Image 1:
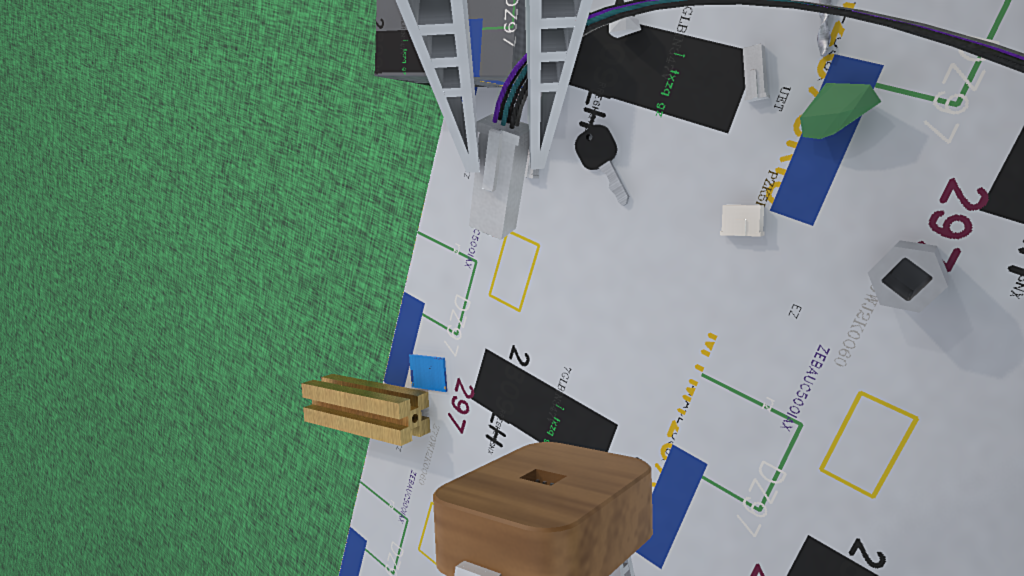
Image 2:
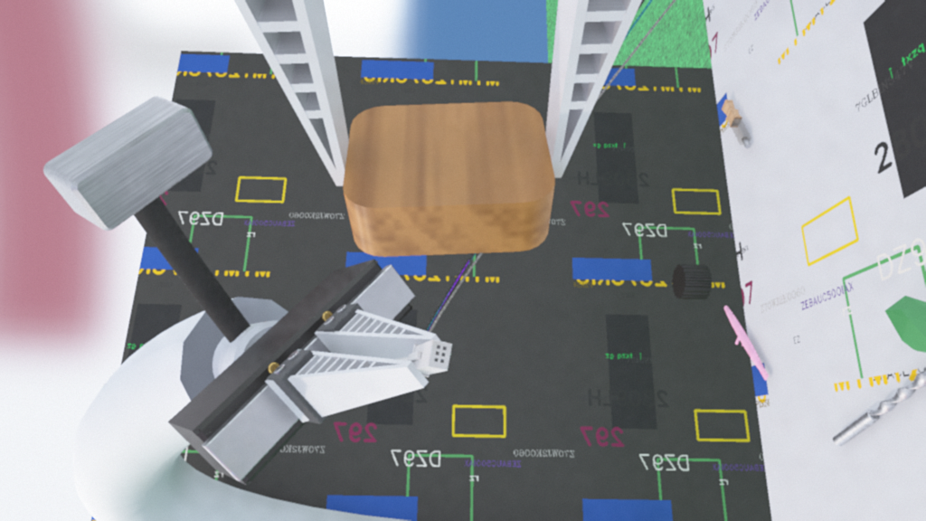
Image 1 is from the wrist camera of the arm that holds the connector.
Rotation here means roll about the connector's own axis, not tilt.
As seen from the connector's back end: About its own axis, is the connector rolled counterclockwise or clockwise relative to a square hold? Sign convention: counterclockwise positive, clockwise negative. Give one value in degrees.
-32
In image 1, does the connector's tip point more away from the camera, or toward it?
away
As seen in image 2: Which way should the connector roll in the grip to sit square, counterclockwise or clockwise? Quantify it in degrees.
32° clockwise
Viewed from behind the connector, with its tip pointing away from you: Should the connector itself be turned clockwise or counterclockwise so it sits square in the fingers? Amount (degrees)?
32° counterclockwise
